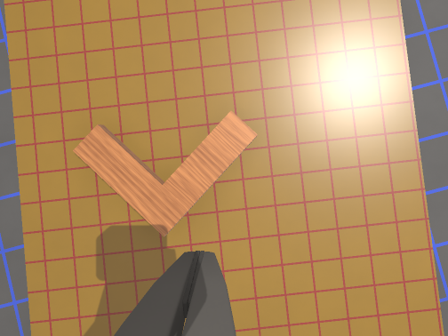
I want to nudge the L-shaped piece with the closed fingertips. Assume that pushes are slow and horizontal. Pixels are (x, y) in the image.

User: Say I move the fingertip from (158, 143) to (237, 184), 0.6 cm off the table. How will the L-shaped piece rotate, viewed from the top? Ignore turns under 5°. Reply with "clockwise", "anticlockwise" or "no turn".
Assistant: clockwise
